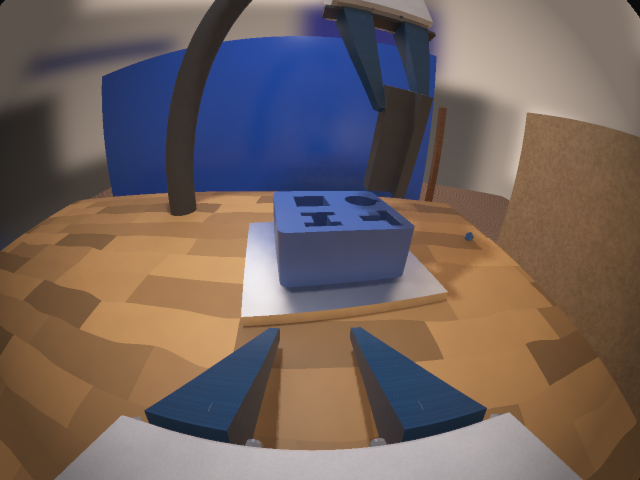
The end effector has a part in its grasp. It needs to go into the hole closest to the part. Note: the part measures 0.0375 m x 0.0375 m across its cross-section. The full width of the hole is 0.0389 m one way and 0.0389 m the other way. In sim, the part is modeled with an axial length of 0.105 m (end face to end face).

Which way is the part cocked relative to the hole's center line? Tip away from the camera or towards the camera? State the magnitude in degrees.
away, 10°
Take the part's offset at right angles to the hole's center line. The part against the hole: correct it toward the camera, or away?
toward the camera
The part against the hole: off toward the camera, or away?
away
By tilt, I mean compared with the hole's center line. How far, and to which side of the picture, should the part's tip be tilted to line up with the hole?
7° to the right
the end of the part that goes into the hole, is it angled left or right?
left
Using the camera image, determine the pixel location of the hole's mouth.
(378, 217)
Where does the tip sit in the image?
(381, 188)
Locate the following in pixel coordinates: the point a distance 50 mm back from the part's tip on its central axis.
(392, 144)
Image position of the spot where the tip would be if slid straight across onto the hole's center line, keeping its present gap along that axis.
(382, 191)
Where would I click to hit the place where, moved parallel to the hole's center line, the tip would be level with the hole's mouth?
(377, 212)
